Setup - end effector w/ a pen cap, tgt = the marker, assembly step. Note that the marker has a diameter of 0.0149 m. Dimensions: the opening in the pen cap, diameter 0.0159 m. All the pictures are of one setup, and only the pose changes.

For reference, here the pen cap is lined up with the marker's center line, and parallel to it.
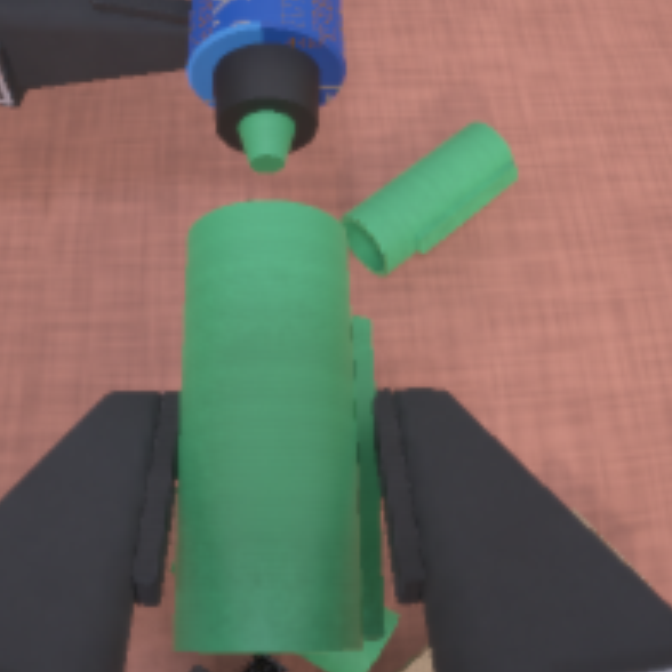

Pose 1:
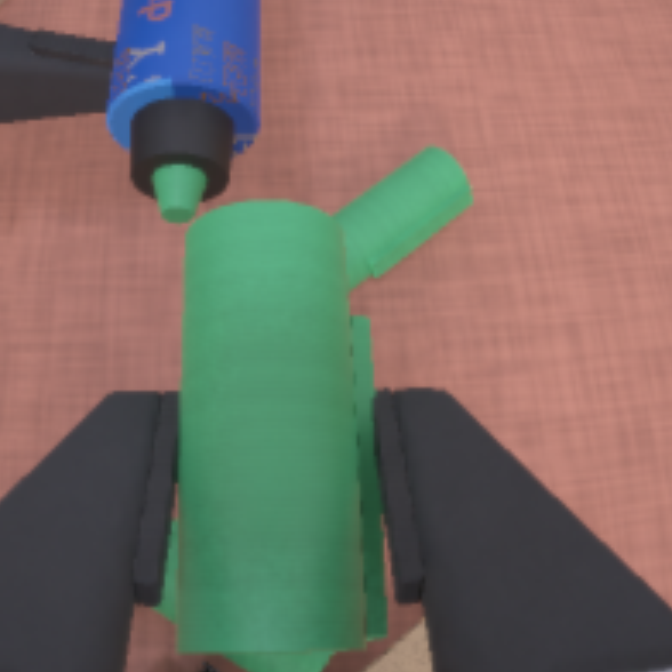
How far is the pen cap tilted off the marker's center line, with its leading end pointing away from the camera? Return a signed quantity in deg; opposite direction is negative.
0.1
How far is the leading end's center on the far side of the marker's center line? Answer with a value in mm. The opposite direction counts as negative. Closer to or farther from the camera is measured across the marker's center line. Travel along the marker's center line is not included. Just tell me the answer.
-7.7
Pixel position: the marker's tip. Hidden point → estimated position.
x=177, y=215
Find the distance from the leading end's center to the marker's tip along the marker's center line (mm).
7.2 mm

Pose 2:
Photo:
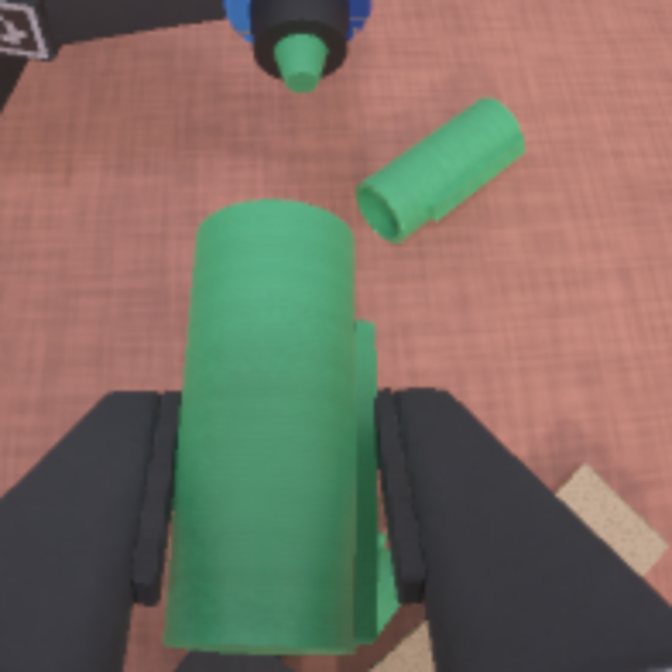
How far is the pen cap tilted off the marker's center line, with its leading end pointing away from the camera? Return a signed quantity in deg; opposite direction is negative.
0.5
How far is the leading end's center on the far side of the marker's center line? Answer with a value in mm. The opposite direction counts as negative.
0.5
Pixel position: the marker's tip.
x=301, y=82
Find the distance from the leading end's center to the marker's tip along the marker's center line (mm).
24.2 mm

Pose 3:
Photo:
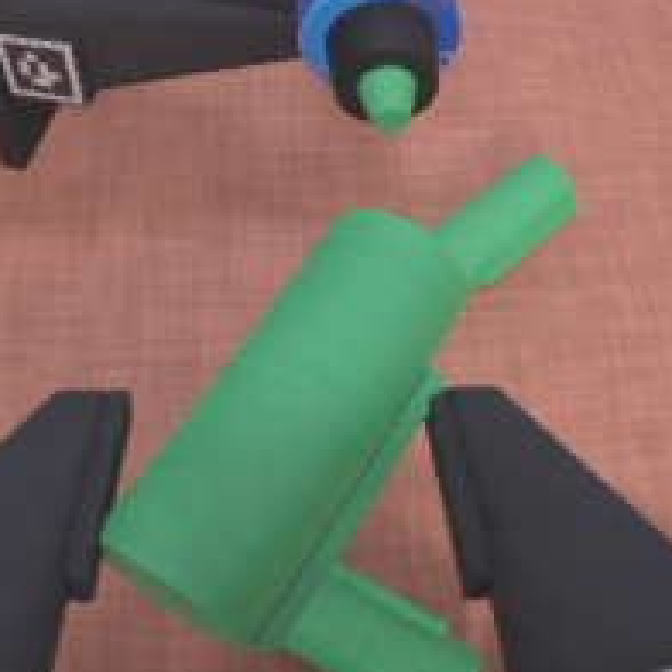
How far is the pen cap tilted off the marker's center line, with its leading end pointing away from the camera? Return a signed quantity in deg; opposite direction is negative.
8.5
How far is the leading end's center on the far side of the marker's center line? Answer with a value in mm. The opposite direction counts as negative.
11.8
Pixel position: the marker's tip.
x=391, y=121
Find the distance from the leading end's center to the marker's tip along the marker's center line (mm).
13.1 mm

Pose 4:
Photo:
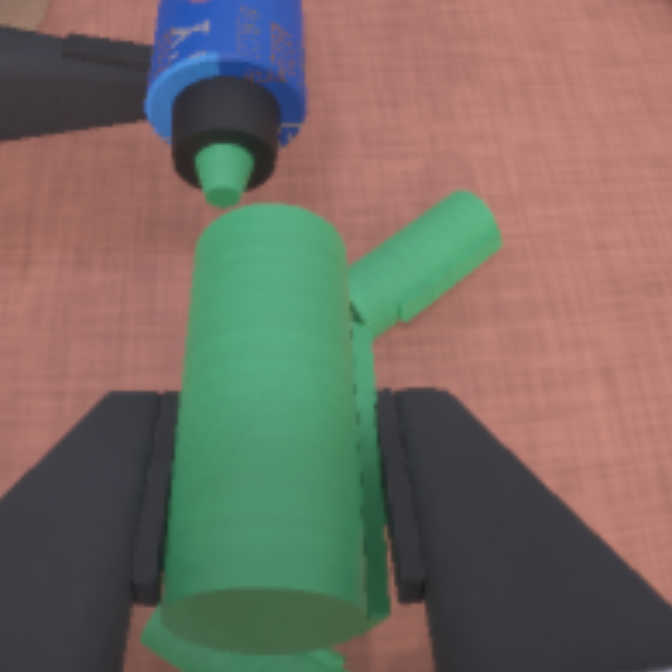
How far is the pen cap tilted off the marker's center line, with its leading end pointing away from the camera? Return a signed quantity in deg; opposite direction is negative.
10.7
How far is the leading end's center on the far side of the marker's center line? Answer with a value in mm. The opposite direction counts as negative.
6.4
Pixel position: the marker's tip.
x=222, y=197
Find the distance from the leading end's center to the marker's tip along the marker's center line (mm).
4.6 mm

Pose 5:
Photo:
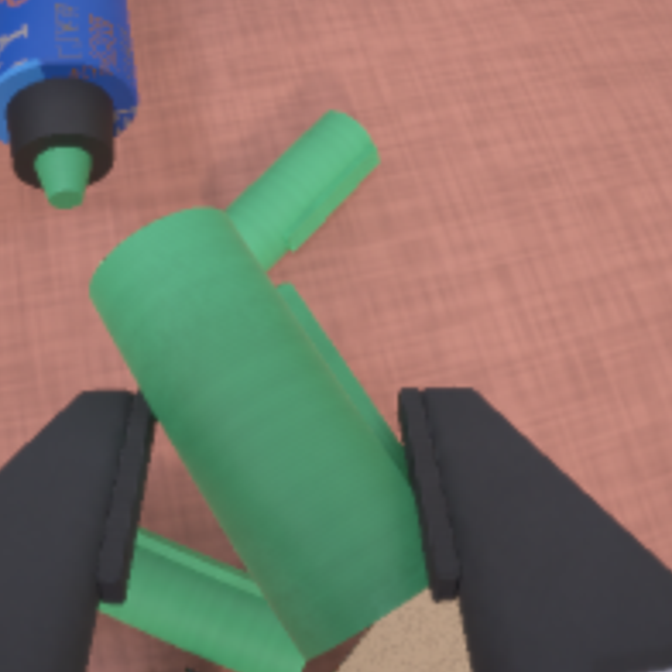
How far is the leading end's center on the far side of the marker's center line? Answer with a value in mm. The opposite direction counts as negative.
-1.4
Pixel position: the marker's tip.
x=66, y=200
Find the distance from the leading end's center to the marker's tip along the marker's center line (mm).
10.5 mm

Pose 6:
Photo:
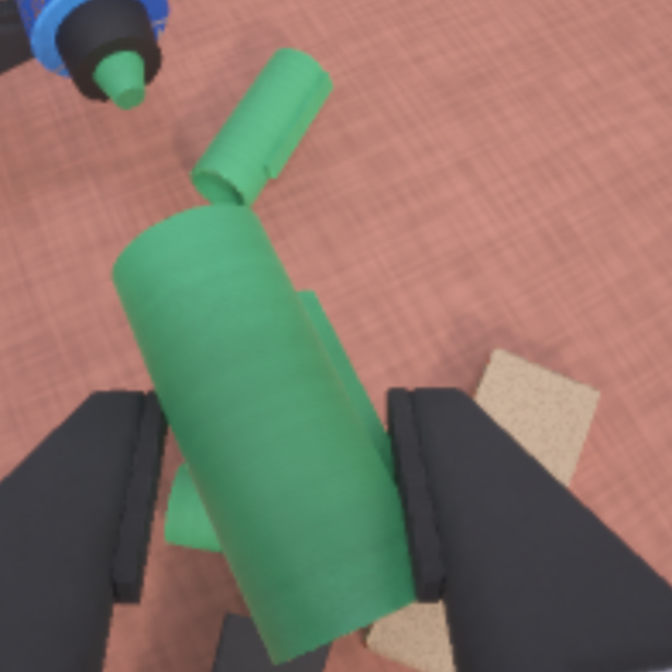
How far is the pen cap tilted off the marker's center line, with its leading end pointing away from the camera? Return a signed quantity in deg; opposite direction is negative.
0.2
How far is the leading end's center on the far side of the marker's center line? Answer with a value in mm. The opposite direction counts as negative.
-3.5
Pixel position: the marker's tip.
x=130, y=98
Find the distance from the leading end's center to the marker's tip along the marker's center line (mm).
27.3 mm
